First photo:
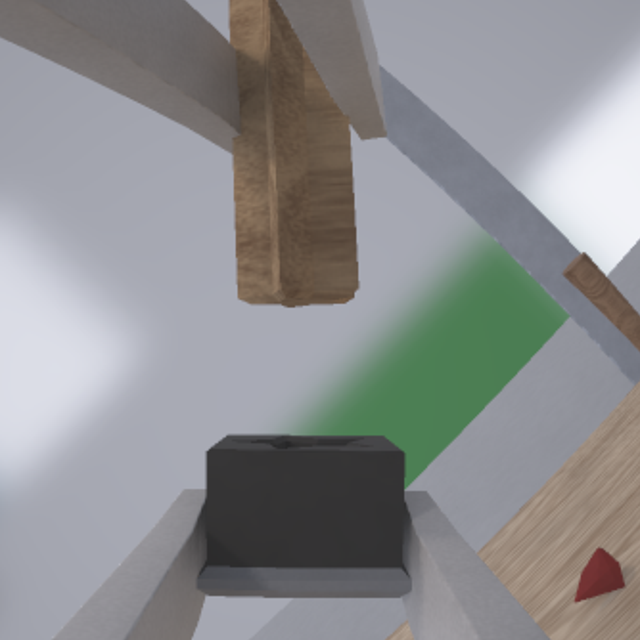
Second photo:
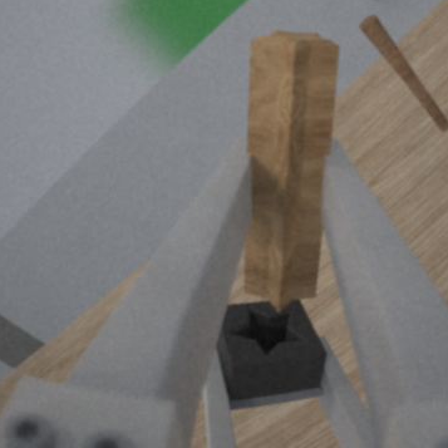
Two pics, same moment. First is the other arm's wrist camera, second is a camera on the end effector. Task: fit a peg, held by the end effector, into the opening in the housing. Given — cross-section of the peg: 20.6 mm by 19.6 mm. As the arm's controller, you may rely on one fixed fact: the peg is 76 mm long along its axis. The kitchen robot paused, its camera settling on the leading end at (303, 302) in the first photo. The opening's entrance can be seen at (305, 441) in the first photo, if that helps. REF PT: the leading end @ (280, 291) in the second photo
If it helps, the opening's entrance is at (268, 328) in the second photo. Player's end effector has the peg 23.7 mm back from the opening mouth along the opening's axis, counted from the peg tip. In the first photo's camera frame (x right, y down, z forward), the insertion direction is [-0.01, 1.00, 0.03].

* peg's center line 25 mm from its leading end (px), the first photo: (297, 157)
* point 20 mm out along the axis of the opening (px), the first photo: (306, 327)
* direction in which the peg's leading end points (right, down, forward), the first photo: [0.04, 1.00, 0.02]
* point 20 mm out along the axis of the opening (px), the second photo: (273, 284)
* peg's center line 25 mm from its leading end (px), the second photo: (284, 221)
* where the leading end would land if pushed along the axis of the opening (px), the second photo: (273, 345)
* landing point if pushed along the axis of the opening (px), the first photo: (302, 446)

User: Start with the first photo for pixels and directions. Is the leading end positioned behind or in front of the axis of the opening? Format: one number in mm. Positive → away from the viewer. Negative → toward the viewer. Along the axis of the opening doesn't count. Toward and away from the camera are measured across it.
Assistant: -8

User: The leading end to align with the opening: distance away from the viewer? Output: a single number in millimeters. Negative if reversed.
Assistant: 8

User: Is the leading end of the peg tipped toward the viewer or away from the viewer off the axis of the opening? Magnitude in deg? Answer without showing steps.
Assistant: 0°

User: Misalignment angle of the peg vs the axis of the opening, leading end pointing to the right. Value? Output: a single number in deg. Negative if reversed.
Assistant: 3

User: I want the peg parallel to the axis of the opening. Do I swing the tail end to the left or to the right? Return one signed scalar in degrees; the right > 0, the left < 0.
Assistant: 3

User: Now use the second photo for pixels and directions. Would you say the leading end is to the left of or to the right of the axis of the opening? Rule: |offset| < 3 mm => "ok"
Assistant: ok
